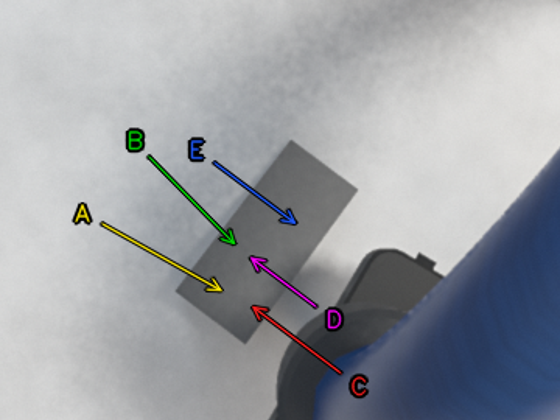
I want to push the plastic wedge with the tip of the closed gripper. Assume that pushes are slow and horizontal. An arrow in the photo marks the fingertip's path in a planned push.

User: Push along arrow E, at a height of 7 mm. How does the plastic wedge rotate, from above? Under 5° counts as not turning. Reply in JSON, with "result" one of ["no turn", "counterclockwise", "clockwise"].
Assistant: {"result": "clockwise"}

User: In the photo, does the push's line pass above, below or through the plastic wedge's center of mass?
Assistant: Above it

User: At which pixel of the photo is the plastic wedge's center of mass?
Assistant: (253, 260)

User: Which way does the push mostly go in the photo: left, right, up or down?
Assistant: right
